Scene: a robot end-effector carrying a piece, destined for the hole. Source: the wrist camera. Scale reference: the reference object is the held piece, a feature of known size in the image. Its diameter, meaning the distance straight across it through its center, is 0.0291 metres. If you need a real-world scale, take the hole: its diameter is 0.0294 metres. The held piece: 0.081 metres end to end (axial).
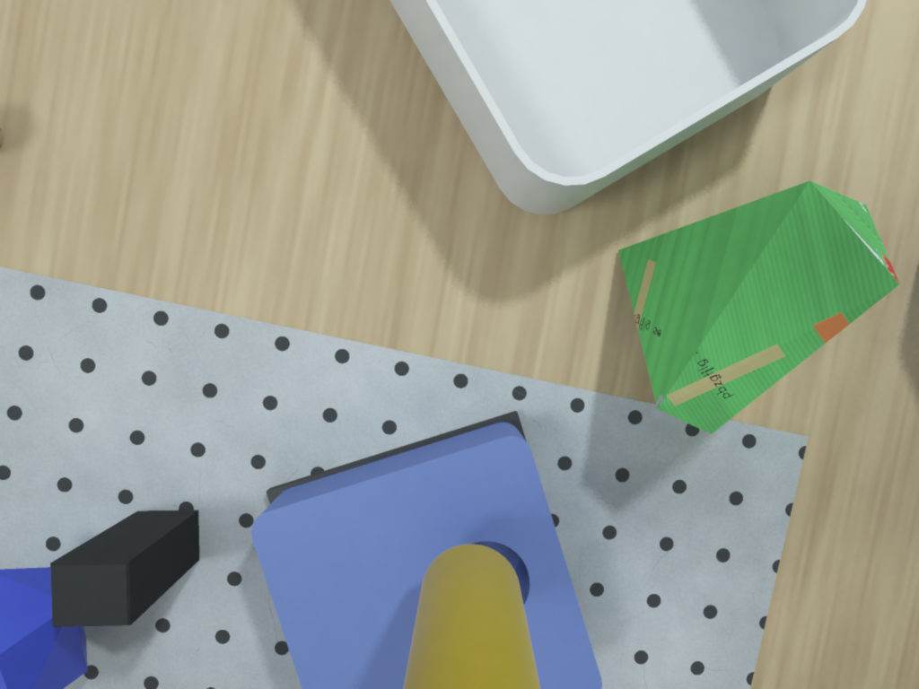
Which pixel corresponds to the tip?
(470, 593)
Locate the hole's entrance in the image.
(486, 584)
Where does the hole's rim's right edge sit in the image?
(529, 578)
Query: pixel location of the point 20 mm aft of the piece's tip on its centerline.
(471, 632)
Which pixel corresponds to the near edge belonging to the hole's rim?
(480, 541)
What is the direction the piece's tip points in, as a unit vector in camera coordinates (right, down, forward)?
[0.02, -0.03, 1.00]
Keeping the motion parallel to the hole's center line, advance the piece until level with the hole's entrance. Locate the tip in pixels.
(467, 561)
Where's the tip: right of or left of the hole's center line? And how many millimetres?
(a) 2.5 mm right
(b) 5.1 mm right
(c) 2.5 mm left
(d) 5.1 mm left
d
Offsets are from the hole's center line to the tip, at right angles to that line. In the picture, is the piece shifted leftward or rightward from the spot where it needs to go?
It's shifted leftward.
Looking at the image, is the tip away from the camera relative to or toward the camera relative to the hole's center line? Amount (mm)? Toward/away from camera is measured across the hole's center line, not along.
8.6 mm toward
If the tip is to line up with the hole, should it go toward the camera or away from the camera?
Away
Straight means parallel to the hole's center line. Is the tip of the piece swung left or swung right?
It's swung right.
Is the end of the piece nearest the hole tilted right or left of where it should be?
right
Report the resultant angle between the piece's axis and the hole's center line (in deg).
3
